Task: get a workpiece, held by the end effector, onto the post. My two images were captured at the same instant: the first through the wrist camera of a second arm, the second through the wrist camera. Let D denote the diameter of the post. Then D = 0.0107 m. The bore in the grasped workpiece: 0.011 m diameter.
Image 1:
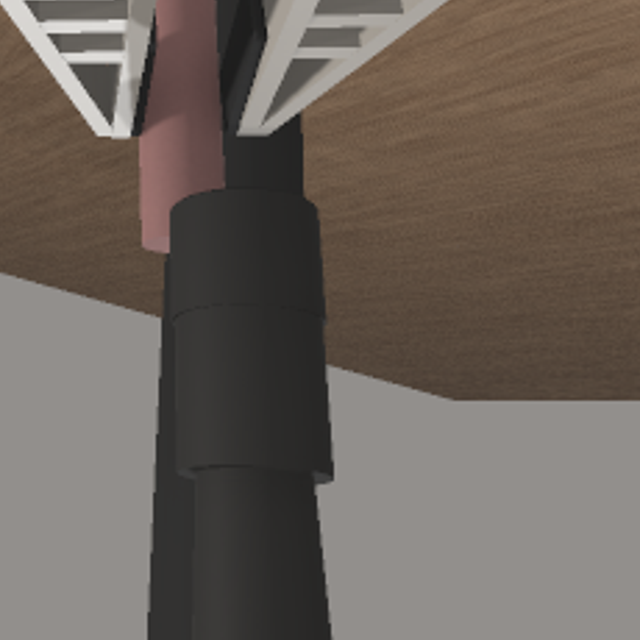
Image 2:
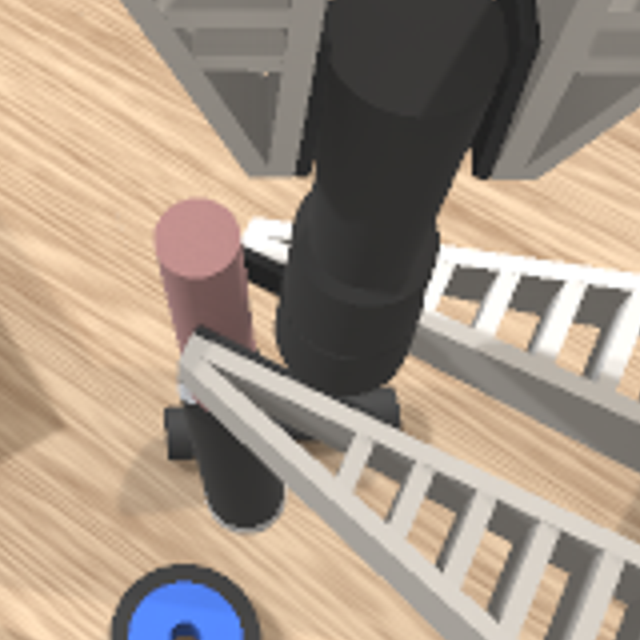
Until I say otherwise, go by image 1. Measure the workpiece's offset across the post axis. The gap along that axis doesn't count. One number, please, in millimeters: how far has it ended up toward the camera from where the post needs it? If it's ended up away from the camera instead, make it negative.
+20 mm
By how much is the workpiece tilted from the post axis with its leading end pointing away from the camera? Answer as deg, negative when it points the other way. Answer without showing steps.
5
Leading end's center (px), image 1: [243, 211]
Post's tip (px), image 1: [184, 244]
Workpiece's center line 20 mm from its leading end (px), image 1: [251, 397]
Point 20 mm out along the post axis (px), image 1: [191, 408]
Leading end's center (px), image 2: [341, 331]
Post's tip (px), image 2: [196, 237]
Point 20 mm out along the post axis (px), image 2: [182, 164]
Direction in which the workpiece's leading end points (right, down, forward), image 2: [0.05, 0.50, 0.87]
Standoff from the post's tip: 1 mm
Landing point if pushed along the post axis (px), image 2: [341, 334]
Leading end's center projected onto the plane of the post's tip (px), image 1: [242, 203]
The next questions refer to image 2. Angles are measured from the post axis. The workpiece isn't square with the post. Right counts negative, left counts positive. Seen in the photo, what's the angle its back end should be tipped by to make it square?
5°
